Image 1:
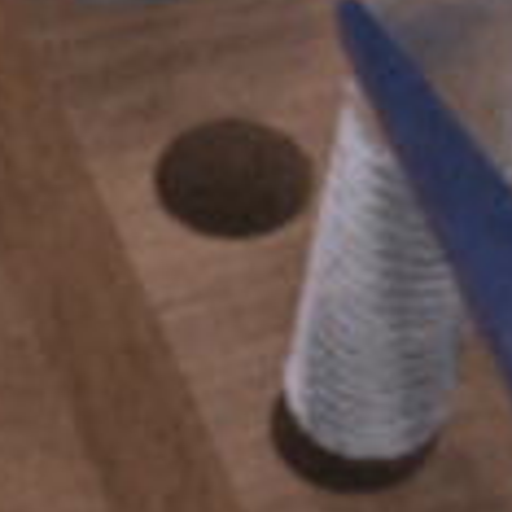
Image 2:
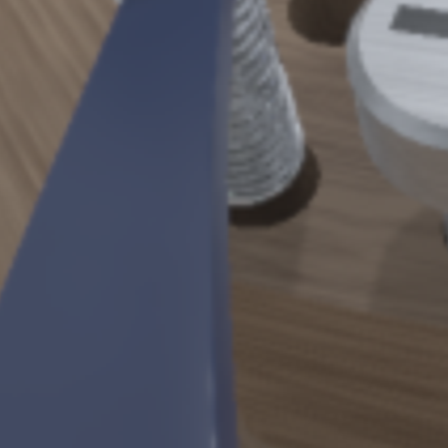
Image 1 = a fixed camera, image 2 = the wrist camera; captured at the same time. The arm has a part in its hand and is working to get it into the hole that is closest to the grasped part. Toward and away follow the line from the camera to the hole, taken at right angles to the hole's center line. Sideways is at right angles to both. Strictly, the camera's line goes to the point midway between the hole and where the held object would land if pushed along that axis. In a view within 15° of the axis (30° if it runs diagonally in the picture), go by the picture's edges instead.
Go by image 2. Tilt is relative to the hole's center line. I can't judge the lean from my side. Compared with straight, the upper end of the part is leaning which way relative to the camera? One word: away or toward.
toward
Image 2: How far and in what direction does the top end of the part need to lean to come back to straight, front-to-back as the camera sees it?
7° away from the camera
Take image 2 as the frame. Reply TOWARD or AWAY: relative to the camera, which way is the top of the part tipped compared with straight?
TOWARD
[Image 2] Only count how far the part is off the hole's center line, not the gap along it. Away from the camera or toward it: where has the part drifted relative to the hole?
Toward it
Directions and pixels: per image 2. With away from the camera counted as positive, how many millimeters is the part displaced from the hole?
-2.0 mm
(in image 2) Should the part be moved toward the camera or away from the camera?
away from the camera
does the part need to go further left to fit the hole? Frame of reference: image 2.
no
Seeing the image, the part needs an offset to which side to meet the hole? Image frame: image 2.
The right
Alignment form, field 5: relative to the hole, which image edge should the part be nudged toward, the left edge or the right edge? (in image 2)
Right edge
